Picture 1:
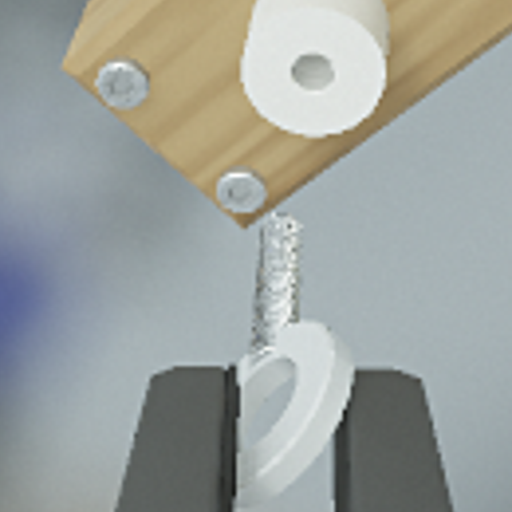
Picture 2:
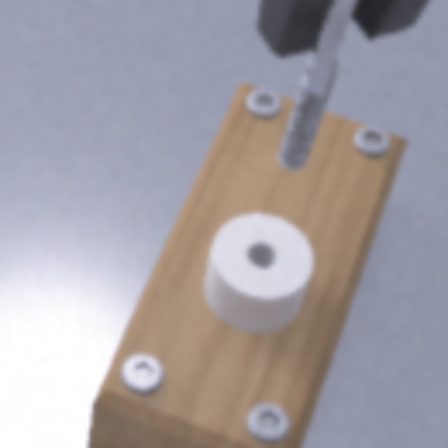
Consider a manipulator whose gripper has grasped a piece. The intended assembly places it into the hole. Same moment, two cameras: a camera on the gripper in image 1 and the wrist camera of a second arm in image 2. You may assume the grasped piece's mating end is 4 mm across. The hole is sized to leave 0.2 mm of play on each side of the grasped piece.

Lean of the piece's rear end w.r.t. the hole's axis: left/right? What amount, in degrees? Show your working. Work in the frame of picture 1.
Leading end at [281, 230]
30 mm back along its center line: [266, 472]
If it were straight, that would be at [241, 472]
The difference has a component of 25.0 px right
At about 13.48 px/mm, that's 25.0 / 13.48 = 1.9 mm
Its rear end leans asin(1.9 / 30) = 4° that way, so its leading end points left
Answer: 4 degrees right
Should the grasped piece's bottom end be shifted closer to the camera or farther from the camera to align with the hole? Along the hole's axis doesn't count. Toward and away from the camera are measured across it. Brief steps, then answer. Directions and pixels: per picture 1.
Picture 1: leading end at [281, 230], hole at [313, 73]
Picture 2: leading end at [291, 159], hole at [262, 255]
Let g be the gap along the axis, d the offset away from picture 1's camera, and s the offset to the right in picture 1
s ≈ -0.5 mm
In picture 1 it looks 14.0 mm out along the axis: 0.51 g + 0.86 d = 14.0
In picture 2 it looks 13.2 mm out along the axis: 0.6 g - 0.68 d + 0.43 s = 13.2
Solving: g = 24.4 mm, d = 1.8 mm
Answer: Closer
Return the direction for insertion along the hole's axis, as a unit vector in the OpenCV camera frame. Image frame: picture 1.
[0.12, -0.69, 0.72]
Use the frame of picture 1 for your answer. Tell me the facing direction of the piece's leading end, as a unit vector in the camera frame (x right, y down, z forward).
[0.05, -0.69, 0.73]
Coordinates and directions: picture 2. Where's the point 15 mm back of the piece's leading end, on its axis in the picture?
[317, 81]
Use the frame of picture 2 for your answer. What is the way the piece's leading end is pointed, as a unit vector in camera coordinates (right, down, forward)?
[-0.15, 0.69, 0.71]
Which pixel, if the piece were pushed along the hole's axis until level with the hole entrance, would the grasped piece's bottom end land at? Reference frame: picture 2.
[263, 265]
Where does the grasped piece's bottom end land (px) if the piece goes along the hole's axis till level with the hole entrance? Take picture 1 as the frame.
[305, 87]
